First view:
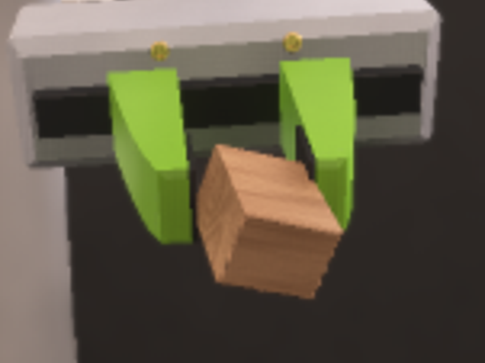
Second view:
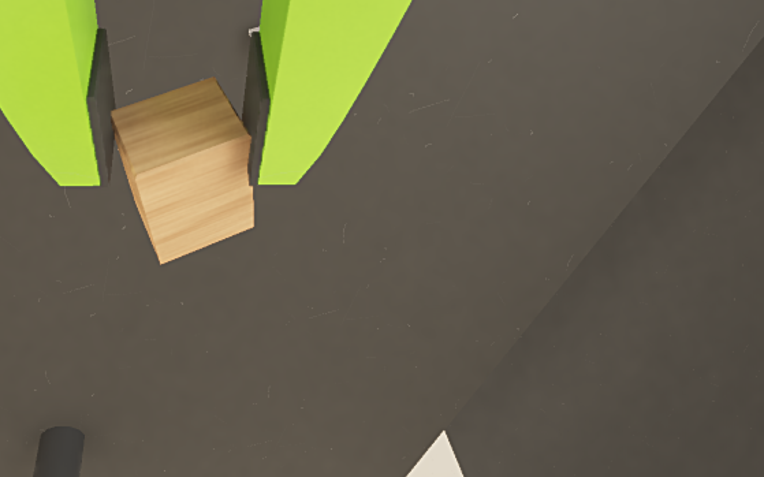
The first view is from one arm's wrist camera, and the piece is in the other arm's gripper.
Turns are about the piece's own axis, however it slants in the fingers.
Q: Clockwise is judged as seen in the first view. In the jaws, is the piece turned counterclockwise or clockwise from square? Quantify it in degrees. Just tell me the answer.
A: clockwise, 21°
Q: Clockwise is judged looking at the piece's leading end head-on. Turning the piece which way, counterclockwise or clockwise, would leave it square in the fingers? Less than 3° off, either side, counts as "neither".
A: counterclockwise
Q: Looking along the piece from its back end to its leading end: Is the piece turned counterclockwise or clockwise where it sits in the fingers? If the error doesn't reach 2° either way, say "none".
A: counterclockwise
